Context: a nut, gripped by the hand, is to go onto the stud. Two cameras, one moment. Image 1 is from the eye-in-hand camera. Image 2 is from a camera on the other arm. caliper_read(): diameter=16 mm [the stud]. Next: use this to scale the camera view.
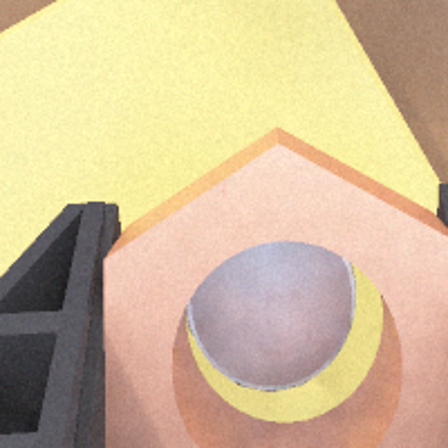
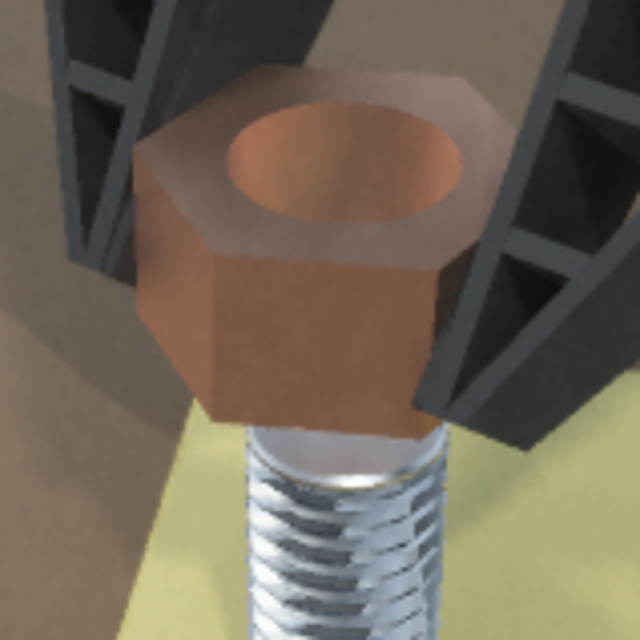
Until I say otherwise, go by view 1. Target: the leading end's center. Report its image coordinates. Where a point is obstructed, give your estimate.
(284, 313)
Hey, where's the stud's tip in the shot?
(271, 297)
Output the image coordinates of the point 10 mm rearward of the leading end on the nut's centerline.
(286, 349)
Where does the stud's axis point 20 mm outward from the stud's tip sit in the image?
(282, 367)
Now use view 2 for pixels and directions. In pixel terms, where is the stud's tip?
(347, 421)
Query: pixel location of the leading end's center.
(335, 330)
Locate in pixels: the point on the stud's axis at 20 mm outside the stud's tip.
(351, 178)
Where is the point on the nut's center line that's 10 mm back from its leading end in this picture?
(341, 208)
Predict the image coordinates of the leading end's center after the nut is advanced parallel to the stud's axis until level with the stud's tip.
(334, 421)
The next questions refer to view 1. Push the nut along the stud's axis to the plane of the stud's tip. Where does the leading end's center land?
(279, 290)
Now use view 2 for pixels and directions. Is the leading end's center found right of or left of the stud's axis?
left
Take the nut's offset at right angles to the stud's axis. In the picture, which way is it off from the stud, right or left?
left
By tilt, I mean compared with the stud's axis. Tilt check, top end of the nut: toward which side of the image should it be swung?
Left
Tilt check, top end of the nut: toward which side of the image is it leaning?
Right
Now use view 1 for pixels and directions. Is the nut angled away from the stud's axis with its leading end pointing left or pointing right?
right
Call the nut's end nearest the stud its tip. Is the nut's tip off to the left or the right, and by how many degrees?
The right, 2°
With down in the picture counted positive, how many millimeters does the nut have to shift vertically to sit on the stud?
0.6 mm
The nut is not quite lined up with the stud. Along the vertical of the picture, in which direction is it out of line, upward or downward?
Upward
